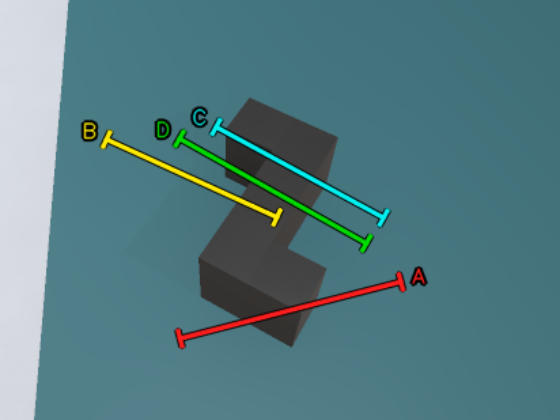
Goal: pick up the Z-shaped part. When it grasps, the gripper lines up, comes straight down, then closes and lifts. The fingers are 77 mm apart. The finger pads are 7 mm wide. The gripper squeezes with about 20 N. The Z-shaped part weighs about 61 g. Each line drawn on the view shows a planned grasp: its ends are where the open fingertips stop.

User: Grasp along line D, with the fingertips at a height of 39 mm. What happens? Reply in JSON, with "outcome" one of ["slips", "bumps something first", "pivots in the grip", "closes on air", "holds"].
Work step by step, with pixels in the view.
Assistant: Open fingertips: (179, 138) and (366, 243)
Way in: clear.
Between the pads: nothing. They close 6 mm short of it.
Answer: {"outcome": "closes on air"}
